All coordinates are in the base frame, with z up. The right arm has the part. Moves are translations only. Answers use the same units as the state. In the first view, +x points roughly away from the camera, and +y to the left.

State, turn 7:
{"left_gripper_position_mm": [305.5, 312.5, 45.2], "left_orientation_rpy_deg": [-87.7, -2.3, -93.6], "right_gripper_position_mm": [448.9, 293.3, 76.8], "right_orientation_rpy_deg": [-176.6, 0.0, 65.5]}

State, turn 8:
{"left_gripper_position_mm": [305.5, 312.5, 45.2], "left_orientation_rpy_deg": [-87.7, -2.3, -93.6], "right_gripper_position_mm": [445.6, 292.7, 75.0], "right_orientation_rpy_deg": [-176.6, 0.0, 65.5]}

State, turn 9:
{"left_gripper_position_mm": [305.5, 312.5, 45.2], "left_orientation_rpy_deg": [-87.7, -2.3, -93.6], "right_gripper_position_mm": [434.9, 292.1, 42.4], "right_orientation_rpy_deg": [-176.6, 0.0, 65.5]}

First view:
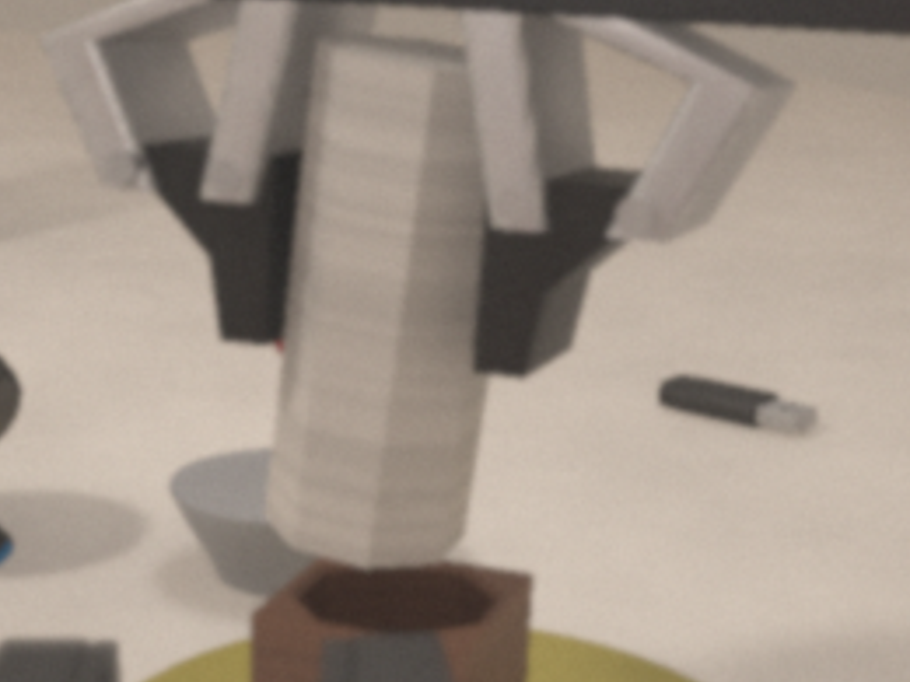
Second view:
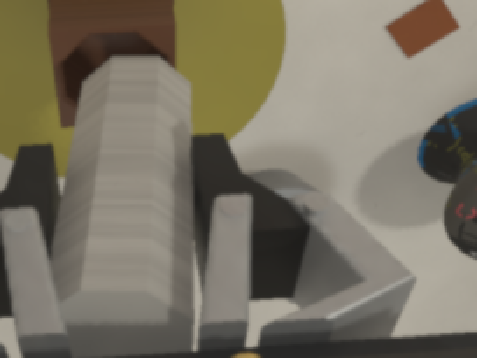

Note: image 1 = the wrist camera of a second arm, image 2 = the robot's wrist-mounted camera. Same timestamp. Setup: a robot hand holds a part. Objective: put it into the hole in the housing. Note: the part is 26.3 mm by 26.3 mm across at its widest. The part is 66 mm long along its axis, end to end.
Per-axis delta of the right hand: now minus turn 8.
[-10.7, -0.6, -32.6]
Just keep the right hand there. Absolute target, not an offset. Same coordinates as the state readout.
[434.9, 292.1, 42.4]
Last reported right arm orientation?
[-176.6, 0.0, 65.5]
